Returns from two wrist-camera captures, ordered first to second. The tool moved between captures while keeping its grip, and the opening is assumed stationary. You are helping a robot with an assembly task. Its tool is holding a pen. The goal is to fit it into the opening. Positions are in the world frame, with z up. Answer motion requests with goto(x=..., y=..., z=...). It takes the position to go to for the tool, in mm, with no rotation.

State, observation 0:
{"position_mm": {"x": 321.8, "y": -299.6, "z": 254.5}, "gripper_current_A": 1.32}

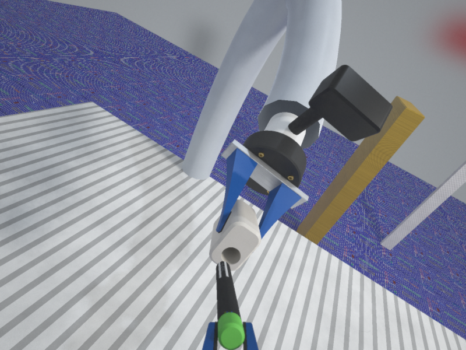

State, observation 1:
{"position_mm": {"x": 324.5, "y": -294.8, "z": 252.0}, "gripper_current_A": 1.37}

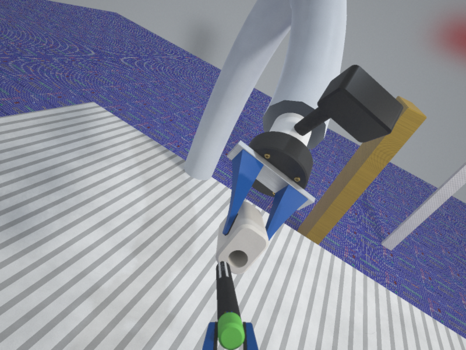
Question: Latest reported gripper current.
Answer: 1.37 A

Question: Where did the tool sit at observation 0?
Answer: {"x": 321.8, "y": -299.6, "z": 254.5}

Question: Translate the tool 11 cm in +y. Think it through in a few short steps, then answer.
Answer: Now at {"x": 324.5, "y": -294.8, "z": 252.0}
Move by {"x": 0.0, "y": 110.0, "z": 0.0}
x: 324.5 + 0.0 = 324.5
y: -294.8 + 110.0 = -184.8
z: 252.0 + 0.0 = 252.0
=> goto(x=324.5, y=-184.8, z=252.0)
